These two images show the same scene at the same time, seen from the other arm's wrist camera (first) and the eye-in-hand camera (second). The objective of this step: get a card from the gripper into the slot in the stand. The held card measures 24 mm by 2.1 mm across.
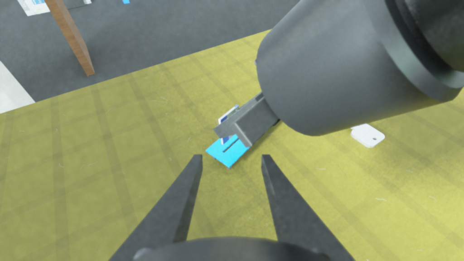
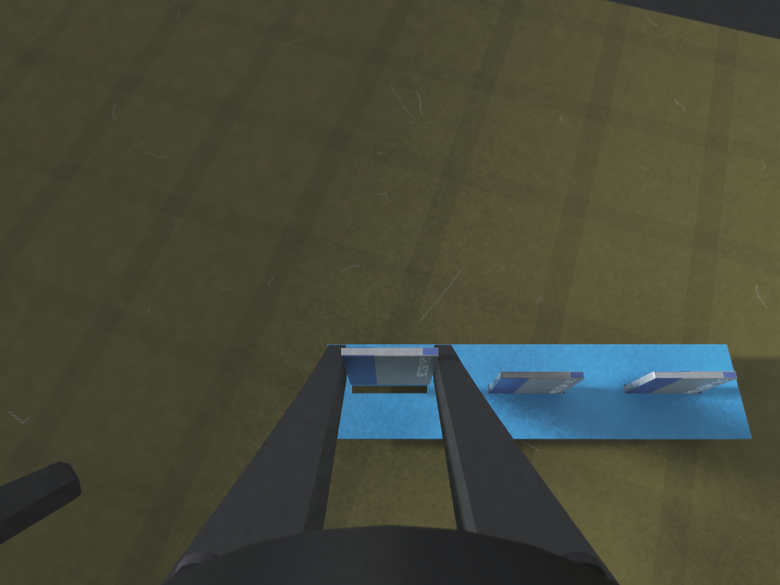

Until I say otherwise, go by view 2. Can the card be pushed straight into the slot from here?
Yes. It's lined up and straight, so push it straight in.
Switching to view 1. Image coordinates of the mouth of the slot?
[231, 144]
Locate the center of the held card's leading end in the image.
[230, 137]
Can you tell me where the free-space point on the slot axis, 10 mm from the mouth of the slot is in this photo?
[230, 137]
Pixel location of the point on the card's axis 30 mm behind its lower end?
[229, 113]
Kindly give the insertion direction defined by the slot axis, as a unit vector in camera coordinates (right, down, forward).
[0.05, 0.70, 0.72]
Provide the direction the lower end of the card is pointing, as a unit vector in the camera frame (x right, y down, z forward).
[0.05, 0.70, 0.72]
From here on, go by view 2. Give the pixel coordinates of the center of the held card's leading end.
[390, 381]
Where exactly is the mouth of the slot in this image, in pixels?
[390, 389]
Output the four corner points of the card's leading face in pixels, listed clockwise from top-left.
[350, 377], [429, 377], [429, 384], [350, 384]
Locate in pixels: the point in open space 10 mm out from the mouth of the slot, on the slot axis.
[390, 382]
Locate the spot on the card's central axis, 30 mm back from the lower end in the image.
[390, 353]
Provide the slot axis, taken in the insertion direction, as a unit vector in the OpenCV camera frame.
[0.00, 0.39, 0.92]
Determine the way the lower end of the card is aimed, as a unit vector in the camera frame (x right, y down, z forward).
[0.00, 0.39, 0.92]
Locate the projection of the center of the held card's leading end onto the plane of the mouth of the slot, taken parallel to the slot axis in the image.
[390, 389]
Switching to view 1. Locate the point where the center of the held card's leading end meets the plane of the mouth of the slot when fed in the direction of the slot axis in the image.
[231, 144]
